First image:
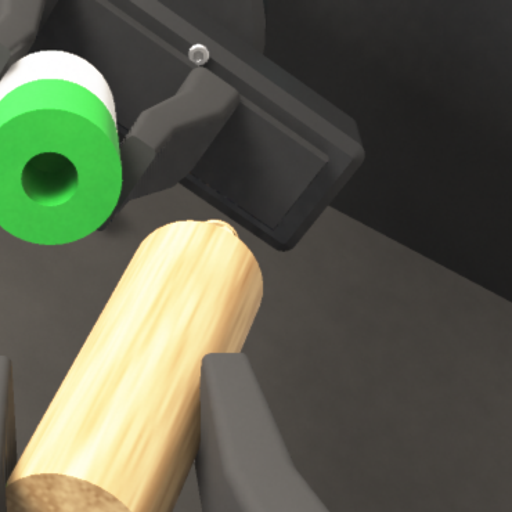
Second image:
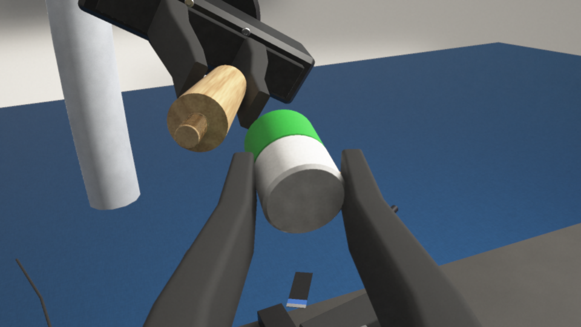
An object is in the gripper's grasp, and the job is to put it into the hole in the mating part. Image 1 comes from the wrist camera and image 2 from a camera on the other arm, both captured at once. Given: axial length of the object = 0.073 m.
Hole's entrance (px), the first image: (49, 179)
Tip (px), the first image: (216, 240)
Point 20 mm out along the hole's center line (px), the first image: (47, 233)
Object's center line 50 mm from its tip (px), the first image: (129, 417)
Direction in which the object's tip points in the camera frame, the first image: [0.32, -0.55, 0.77]
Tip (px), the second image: (186, 137)
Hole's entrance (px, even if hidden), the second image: (279, 142)
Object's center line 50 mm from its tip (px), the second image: (217, 97)
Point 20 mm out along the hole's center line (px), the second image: (267, 114)
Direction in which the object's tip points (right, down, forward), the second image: [-0.04, 0.38, -0.92]
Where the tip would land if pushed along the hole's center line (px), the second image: (187, 139)
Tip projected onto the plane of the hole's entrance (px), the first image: (215, 237)
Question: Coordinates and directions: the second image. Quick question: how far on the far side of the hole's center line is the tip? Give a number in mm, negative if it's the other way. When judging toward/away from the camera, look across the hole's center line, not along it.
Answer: -9.6
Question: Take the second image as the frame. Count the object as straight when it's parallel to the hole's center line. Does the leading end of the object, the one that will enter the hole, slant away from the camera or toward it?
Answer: toward
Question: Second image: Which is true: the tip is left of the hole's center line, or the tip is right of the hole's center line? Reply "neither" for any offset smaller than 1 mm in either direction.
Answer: Left
